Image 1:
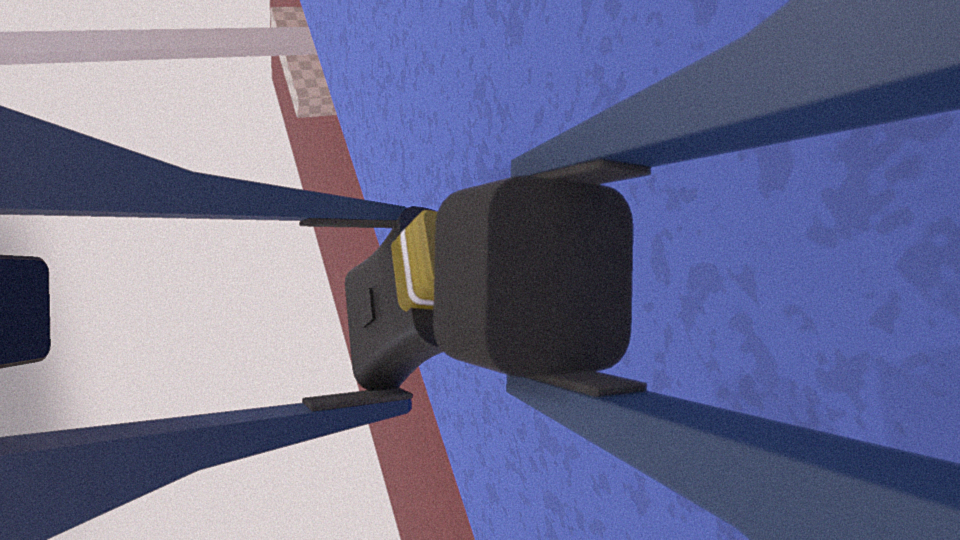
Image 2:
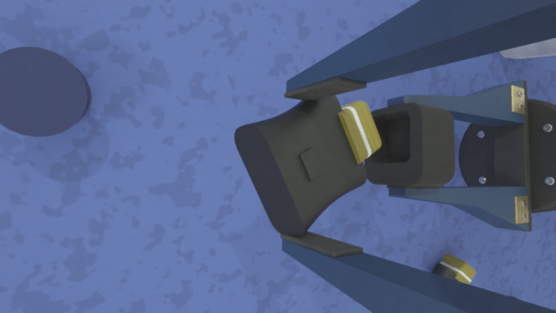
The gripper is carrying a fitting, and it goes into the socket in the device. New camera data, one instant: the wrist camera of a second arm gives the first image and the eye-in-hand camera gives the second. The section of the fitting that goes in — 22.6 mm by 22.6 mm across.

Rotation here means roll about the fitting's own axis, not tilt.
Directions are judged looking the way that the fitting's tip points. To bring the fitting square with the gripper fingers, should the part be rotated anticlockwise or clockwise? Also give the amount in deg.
Clockwise, 7.9°
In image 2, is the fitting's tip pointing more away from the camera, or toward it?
Away
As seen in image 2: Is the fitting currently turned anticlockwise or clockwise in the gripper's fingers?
Anticlockwise
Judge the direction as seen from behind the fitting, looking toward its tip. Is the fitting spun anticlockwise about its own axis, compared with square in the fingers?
Yes
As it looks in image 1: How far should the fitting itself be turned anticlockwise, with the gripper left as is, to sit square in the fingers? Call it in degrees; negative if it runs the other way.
+7.9
